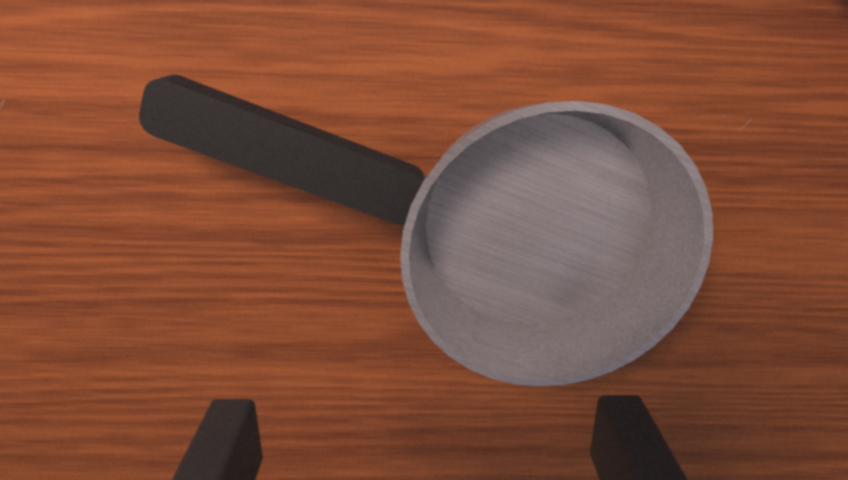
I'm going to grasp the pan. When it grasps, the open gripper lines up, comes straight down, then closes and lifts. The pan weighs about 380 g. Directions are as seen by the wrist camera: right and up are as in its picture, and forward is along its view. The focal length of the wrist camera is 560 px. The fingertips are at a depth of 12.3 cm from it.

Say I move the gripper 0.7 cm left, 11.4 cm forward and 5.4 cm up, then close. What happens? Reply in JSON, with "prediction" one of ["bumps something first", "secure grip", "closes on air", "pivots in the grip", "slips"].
{"prediction": "pivots in the grip"}

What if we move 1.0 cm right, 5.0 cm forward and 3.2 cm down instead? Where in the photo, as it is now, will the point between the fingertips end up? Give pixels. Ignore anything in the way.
(457, 478)

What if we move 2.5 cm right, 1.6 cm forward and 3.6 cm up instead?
(528, 261)
